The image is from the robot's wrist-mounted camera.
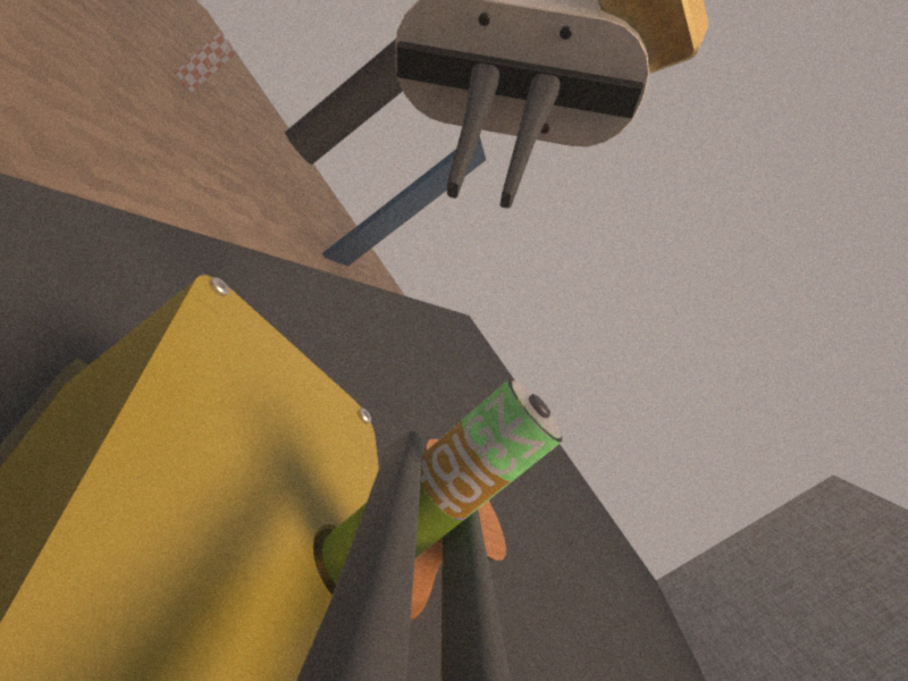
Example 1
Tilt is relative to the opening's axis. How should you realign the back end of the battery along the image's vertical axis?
Tilt it down

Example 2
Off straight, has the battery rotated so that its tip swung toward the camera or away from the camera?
Away from the camera

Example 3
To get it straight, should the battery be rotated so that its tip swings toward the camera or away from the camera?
Toward the camera

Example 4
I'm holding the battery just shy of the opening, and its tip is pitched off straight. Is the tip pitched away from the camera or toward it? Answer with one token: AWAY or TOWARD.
AWAY
